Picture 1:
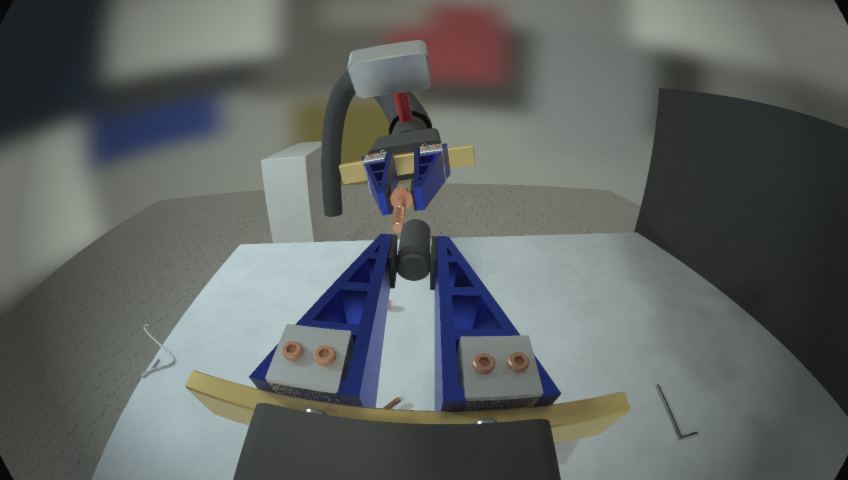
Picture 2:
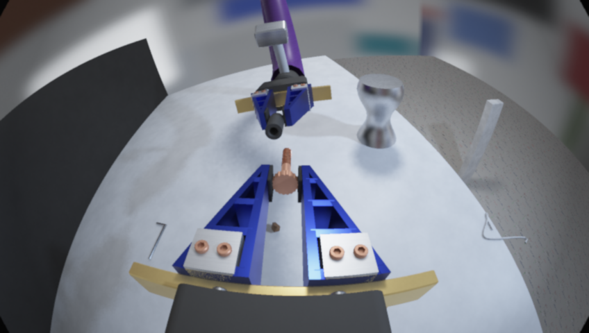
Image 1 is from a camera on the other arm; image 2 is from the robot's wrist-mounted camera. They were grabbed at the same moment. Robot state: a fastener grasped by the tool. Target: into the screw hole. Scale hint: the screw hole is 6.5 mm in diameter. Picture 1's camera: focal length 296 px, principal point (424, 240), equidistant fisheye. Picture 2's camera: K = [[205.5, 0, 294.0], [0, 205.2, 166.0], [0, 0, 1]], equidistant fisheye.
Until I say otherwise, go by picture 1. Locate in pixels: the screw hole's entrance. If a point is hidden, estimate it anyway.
(415, 231)
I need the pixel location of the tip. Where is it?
(398, 227)
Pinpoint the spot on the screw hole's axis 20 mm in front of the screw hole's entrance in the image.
(417, 210)
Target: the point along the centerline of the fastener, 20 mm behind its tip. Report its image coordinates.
(400, 209)
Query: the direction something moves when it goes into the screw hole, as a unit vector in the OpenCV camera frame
[-0.02, 0.56, -0.82]
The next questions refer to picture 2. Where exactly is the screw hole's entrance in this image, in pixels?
(273, 131)
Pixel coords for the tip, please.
(287, 151)
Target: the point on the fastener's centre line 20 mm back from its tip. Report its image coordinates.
(286, 167)
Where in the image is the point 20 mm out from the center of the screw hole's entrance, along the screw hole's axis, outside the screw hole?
(270, 144)
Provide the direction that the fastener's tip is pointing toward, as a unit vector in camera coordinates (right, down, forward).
[0.00, -0.56, 0.83]
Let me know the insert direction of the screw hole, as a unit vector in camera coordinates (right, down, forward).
[0.03, -0.55, 0.84]
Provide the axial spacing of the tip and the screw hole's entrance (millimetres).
17
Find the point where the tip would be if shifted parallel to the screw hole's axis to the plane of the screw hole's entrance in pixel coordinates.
(288, 140)
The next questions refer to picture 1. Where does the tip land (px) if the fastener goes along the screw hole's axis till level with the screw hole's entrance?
(394, 246)
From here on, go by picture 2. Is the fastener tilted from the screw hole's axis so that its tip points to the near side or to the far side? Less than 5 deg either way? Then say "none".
none
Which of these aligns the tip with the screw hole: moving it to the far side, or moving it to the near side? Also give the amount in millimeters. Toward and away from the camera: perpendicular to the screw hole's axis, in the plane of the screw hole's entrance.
5 mm to the near side
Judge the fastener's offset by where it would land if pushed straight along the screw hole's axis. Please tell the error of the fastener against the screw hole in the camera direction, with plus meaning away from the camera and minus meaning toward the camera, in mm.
+5 mm
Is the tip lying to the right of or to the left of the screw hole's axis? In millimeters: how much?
12 mm right
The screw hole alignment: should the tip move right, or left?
Left
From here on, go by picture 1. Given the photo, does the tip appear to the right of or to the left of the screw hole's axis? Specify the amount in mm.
9 mm left
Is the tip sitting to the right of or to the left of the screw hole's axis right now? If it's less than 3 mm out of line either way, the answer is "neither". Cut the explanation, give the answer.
Left
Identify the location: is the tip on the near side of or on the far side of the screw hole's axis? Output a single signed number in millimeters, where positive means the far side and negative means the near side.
10
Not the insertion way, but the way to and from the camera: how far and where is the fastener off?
10 mm too far from the camera
